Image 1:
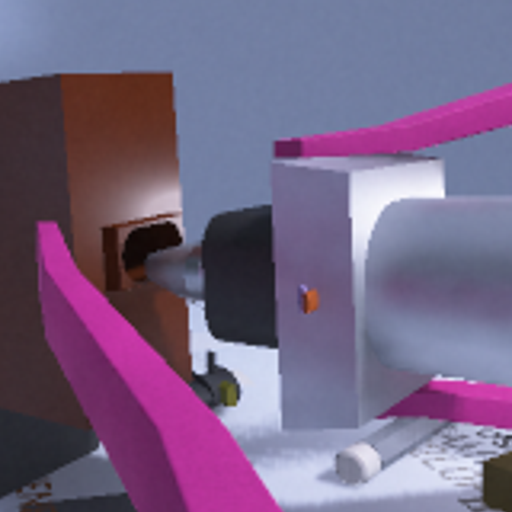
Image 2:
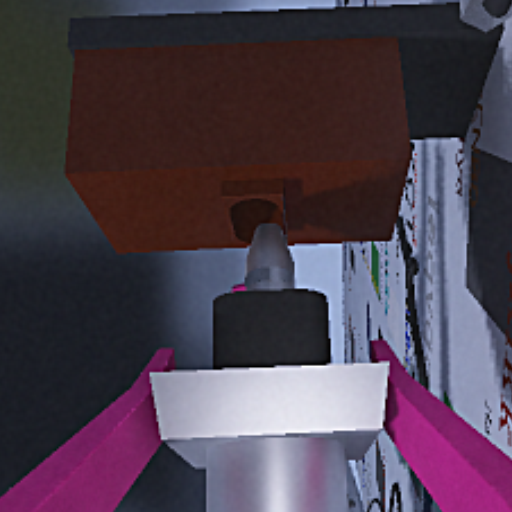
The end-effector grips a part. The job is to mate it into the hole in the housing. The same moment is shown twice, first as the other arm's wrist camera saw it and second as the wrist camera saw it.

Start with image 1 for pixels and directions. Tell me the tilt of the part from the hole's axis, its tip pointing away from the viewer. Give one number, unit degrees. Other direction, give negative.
0

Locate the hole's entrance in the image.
(153, 251)

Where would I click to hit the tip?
(160, 264)

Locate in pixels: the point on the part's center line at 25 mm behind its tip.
(239, 270)

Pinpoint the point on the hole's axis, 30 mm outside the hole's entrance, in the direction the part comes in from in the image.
(248, 255)

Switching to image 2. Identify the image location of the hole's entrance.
(257, 222)

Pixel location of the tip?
(269, 234)

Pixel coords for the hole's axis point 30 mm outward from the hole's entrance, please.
(259, 314)

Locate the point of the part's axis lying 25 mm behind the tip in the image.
(271, 310)

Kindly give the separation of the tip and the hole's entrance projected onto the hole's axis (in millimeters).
3

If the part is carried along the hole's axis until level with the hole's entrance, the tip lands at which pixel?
(269, 224)

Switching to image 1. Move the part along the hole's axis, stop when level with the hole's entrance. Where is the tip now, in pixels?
(151, 264)
